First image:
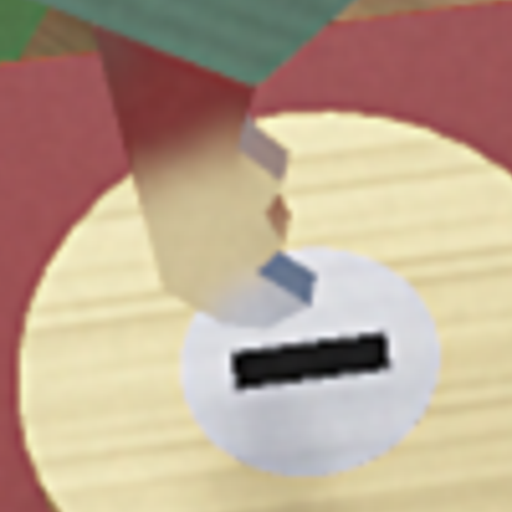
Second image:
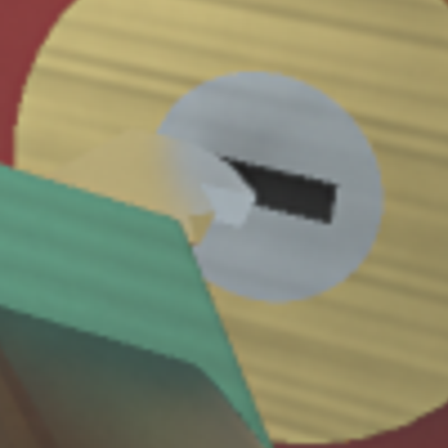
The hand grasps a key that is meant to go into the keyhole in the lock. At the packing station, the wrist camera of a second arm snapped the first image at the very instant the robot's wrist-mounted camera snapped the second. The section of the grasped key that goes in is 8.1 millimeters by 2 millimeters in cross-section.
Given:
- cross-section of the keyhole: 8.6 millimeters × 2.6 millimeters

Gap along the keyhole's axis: 3.8 mm
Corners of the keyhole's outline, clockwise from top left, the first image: [229, 351], [386, 330], [392, 371], [233, 392]
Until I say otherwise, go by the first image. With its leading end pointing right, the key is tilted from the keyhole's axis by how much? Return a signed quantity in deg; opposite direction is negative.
0
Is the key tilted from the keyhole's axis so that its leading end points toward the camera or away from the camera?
Toward
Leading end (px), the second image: [201, 167]
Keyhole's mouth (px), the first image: [310, 361]
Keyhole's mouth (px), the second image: [262, 186]
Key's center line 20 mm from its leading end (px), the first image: [199, 104]
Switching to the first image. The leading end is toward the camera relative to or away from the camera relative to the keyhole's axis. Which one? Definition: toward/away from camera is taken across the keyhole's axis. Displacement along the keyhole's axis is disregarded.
Away
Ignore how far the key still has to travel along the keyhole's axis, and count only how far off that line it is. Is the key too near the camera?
No
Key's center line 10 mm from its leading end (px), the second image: [150, 201]
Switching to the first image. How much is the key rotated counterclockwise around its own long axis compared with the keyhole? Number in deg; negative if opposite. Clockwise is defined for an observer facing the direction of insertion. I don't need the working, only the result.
-16
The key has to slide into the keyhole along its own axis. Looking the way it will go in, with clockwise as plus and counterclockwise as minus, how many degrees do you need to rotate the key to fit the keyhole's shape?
-16°
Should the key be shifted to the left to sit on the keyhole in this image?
No
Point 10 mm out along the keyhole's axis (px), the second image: [217, 230]
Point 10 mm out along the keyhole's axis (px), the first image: [293, 272]
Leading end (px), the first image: [248, 311]
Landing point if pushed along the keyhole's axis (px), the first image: [255, 344]
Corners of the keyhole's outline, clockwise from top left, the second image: [195, 150], [338, 183], [331, 224], [189, 189]
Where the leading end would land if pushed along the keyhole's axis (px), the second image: [218, 152]
